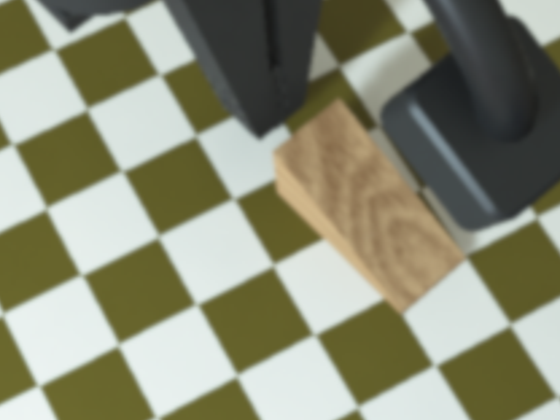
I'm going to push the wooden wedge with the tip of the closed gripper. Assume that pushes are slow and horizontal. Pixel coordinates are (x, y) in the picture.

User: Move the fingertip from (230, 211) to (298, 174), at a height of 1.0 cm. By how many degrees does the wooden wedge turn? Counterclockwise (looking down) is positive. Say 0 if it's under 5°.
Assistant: -24
